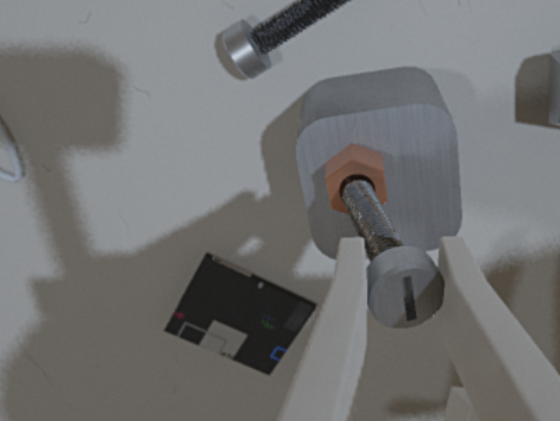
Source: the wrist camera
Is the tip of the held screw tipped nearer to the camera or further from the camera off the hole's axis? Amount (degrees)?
Nearer, 0.8°
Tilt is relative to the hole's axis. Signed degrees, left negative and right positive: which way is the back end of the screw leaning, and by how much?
+10.6°
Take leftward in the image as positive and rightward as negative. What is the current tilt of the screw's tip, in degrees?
10.6°
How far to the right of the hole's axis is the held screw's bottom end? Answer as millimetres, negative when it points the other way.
0.1
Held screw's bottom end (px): (357, 194)
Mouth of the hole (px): (357, 190)
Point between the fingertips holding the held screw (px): (400, 270)
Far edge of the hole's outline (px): (358, 206)
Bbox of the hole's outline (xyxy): [338, 173, 375, 206]
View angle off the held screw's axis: 28.6°
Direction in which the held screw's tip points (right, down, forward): [-0.19, -0.51, 0.84]
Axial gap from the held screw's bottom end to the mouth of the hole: 3.0 mm
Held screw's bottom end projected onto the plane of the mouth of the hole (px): (357, 190)
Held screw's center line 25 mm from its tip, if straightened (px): (360, 233)
